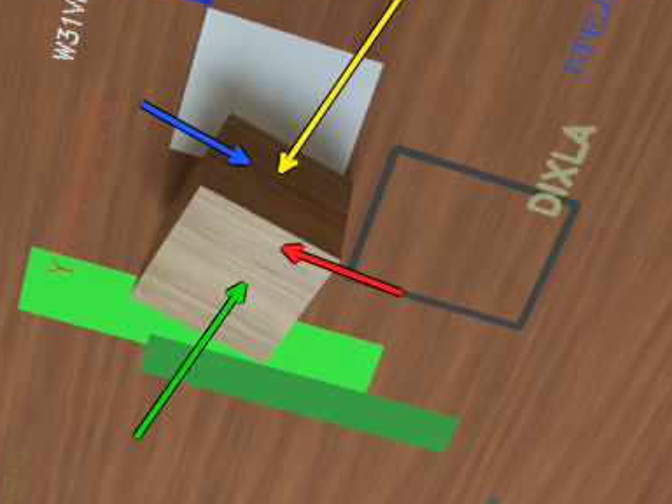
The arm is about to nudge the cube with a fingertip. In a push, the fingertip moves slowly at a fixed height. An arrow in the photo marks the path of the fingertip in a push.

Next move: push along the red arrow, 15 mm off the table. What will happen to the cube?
It slides along with almost no turn.
